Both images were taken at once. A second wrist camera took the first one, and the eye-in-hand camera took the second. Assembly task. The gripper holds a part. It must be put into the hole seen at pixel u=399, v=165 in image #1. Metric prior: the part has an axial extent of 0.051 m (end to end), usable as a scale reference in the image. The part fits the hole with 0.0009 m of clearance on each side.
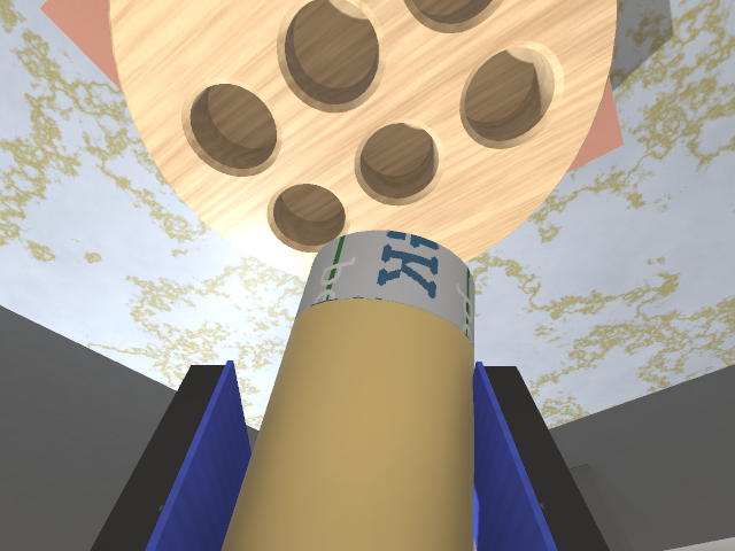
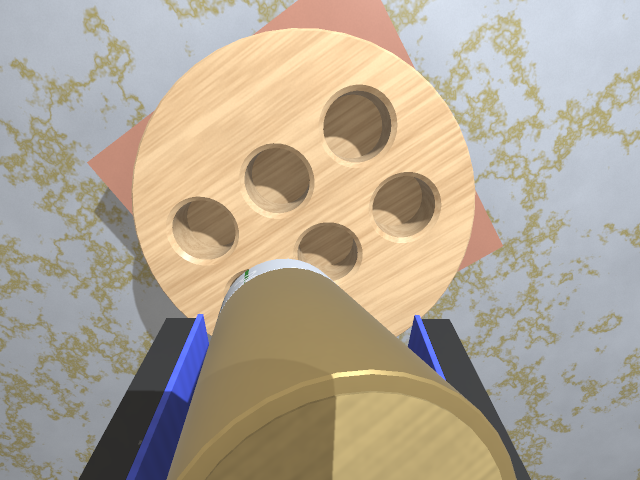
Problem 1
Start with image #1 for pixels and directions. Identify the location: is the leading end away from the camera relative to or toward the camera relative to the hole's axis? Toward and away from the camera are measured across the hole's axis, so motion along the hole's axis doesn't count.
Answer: toward
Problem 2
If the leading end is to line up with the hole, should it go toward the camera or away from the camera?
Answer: away
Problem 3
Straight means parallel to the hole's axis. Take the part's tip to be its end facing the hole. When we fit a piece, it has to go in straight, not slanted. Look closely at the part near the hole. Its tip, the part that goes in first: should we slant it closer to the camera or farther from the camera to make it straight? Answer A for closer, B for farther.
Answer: B
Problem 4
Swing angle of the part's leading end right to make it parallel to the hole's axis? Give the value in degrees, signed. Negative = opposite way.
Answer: -12.5
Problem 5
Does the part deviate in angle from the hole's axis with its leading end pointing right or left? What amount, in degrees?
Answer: right, 12.5°
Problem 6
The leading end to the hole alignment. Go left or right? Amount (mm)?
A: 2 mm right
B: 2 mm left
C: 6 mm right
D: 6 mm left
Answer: C
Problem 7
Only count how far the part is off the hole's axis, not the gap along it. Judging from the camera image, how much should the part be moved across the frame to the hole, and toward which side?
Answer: 6 mm toward the right
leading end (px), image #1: [391, 284]
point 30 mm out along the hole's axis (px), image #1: [407, 210]
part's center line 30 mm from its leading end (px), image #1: [357, 493]
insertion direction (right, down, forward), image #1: [-0.01, -0.64, 0.76]
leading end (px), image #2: [283, 319]
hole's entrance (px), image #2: [276, 182]
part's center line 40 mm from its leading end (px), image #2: [321, 455]
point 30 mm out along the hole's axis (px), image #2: [267, 197]
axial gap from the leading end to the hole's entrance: 80 mm
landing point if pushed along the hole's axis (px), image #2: [298, 218]
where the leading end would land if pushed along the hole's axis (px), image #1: [375, 119]
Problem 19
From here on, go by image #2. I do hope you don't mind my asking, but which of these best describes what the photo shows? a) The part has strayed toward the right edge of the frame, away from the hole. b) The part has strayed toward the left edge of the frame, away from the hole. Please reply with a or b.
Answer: a
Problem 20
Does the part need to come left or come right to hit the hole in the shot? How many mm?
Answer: Left, 9 mm
